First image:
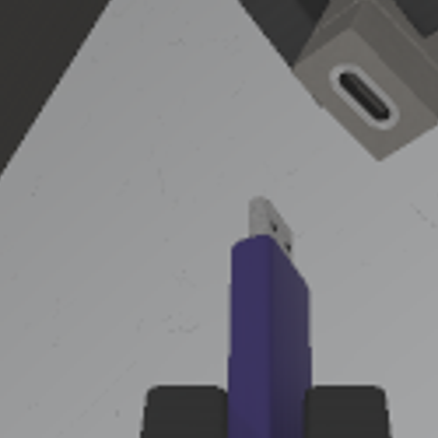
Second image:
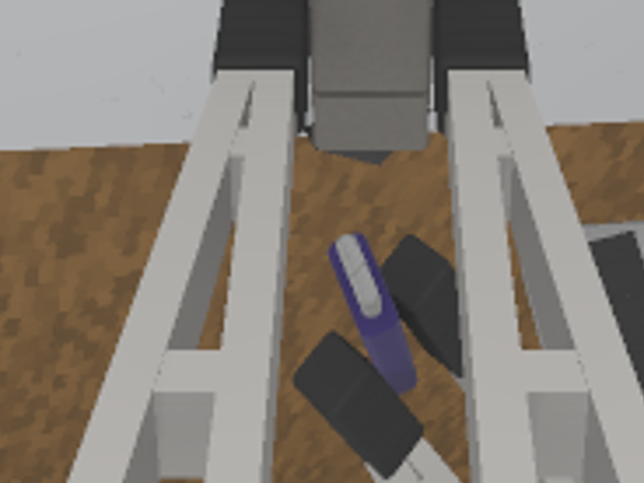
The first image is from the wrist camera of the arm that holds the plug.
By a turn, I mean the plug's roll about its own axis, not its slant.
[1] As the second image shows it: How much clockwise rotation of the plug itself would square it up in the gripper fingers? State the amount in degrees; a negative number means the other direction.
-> -25.3

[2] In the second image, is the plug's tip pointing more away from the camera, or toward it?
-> toward

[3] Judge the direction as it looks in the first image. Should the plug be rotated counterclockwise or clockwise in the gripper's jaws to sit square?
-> clockwise

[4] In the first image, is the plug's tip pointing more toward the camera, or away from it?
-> away

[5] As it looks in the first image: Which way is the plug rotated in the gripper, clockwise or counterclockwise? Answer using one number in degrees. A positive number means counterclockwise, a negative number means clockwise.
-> 25.3
